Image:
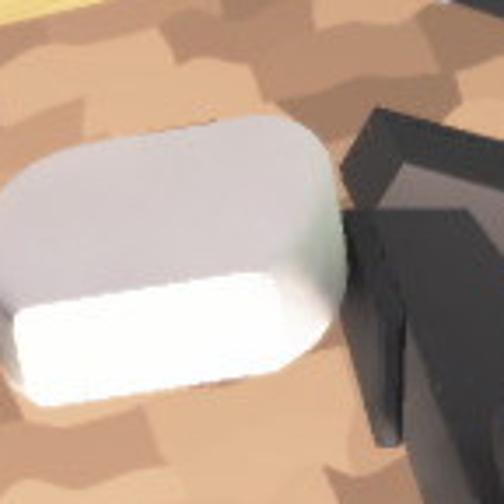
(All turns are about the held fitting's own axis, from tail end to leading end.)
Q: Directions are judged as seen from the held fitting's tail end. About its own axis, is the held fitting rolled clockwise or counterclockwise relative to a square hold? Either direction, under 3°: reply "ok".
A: Counterclockwise
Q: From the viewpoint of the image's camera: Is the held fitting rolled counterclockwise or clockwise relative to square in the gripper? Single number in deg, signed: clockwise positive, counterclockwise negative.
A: -11
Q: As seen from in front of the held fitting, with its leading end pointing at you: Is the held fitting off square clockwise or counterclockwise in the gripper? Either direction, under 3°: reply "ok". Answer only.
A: Clockwise
